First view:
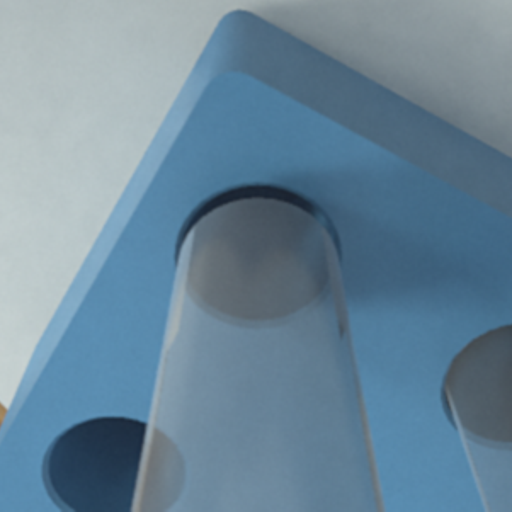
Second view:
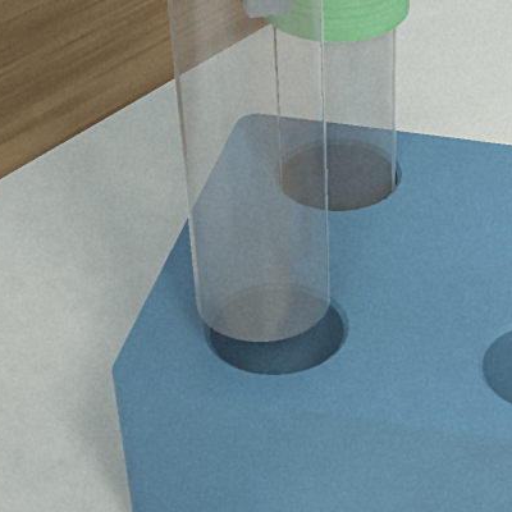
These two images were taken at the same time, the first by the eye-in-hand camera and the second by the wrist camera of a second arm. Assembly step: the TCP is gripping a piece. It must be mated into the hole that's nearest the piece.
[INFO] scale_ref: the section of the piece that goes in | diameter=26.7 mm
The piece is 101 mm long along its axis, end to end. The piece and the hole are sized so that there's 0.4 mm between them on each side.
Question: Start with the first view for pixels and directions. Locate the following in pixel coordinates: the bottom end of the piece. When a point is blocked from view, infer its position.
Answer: (258, 267)

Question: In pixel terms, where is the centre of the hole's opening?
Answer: (258, 258)

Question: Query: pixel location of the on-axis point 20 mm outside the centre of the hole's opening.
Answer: (258, 326)

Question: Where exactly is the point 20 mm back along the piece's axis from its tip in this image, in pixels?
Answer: (258, 342)

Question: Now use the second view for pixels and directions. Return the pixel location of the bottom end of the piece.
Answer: (263, 302)

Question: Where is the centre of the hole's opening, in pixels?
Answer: (277, 327)

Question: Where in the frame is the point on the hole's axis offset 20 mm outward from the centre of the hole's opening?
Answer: (272, 249)

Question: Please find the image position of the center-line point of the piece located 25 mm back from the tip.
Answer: (257, 202)

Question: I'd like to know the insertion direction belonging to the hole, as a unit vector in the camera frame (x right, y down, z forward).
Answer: [-0.06, 0.75, 0.65]

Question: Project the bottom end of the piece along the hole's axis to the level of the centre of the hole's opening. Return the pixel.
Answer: (265, 329)

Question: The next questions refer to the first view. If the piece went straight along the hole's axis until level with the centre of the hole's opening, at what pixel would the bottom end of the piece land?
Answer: (258, 246)

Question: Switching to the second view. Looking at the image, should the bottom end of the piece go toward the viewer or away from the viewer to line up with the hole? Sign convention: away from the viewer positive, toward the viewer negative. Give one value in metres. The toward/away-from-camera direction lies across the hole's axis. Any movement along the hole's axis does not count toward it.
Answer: 0.0005

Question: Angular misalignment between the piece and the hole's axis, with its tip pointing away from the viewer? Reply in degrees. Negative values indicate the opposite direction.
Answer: 0.0

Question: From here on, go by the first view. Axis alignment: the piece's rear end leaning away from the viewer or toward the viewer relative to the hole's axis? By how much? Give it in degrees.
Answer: 0.0°
